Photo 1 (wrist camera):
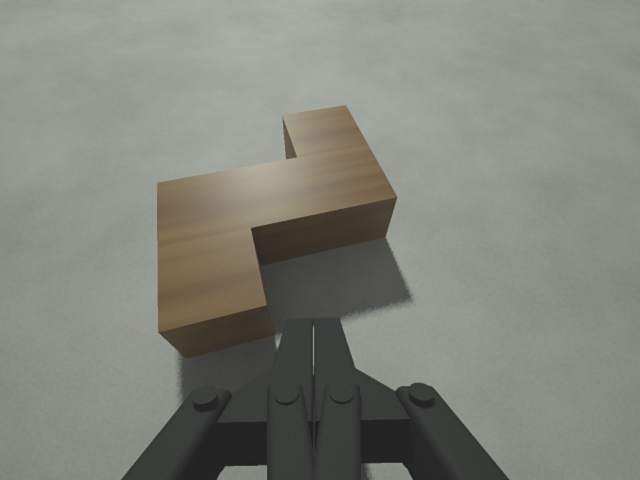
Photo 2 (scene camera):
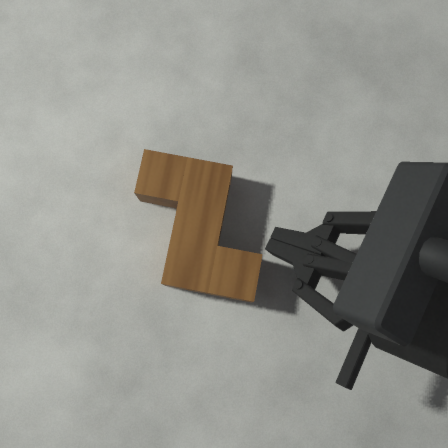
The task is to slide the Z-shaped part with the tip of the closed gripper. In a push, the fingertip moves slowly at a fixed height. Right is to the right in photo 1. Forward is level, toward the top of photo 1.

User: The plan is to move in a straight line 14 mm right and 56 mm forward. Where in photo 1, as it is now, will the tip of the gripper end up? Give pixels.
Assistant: (351, 190)

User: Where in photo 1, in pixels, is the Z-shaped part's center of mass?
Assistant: (278, 211)

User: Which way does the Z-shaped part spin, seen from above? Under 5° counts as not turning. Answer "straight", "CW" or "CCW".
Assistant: CCW

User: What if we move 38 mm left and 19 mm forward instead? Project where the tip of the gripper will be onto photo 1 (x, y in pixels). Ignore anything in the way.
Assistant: (191, 275)

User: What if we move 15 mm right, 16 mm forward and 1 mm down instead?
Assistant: (362, 287)

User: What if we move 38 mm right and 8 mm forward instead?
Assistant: (441, 307)
